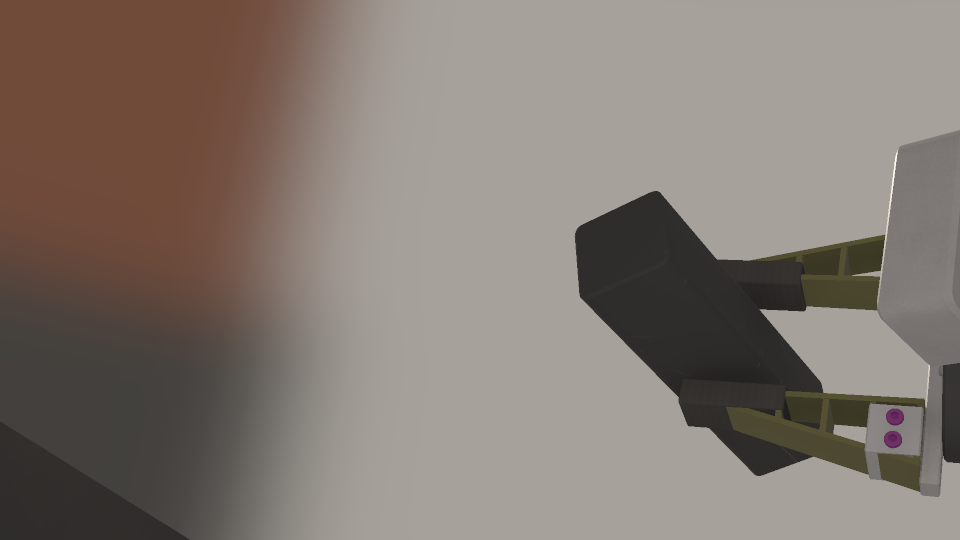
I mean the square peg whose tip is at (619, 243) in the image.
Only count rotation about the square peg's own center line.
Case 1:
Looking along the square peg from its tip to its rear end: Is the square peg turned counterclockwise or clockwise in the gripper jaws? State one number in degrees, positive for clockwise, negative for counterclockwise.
-18
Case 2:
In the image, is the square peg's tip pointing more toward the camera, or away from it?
Toward
